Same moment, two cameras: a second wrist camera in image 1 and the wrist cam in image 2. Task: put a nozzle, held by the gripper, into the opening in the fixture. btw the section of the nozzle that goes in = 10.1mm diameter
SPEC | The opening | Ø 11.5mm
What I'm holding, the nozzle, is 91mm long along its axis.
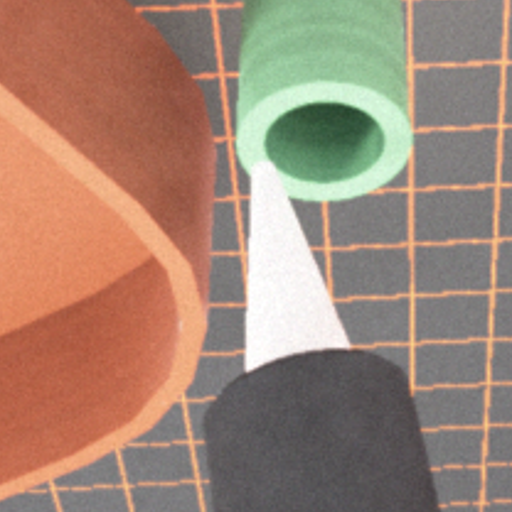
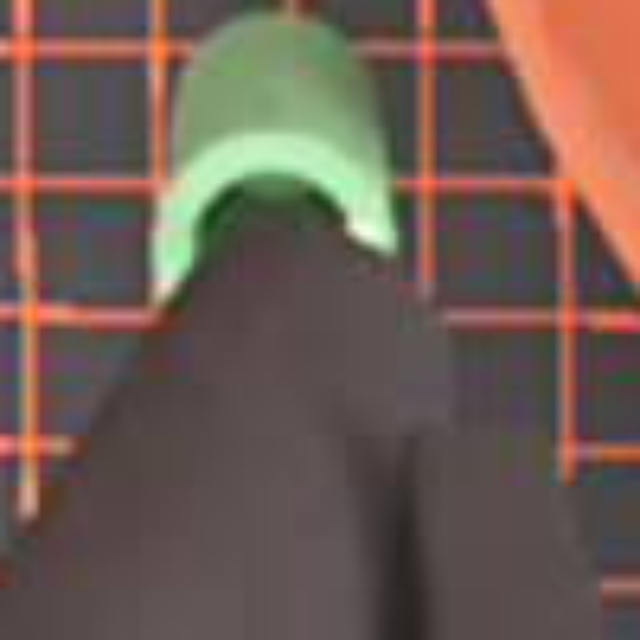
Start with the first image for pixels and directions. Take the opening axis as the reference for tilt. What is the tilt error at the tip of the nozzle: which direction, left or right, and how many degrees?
Left, 9°
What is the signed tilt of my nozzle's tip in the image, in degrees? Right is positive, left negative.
-9°
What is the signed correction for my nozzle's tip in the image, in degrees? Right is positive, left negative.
9°
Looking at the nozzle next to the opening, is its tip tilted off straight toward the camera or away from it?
Its tip is tilted off toward the camera.
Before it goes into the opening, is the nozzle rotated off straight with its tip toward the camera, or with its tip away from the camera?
It's rotated with its tip toward the camera.
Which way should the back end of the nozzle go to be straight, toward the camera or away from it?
Toward the camera, by 6°.
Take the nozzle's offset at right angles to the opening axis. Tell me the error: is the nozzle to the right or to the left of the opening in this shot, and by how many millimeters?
To the left, 6 millimeters
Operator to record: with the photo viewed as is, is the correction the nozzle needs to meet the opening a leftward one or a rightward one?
Rightward
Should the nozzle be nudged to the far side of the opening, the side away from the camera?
No
